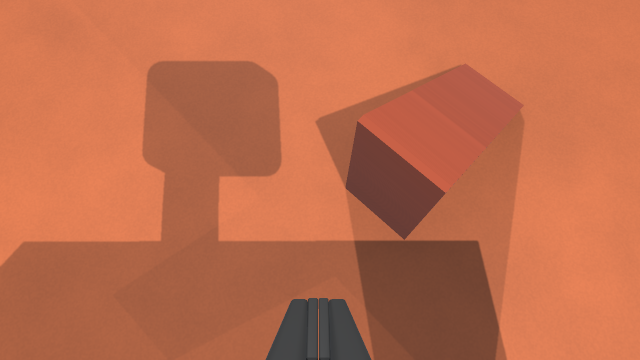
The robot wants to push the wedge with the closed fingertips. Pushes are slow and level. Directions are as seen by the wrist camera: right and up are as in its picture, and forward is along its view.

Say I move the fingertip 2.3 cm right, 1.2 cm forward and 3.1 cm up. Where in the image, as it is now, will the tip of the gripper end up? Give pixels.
(409, 176)

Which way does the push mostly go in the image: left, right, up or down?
up

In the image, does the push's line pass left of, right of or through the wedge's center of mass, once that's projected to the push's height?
Through it

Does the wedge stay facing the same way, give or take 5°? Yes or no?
Yes
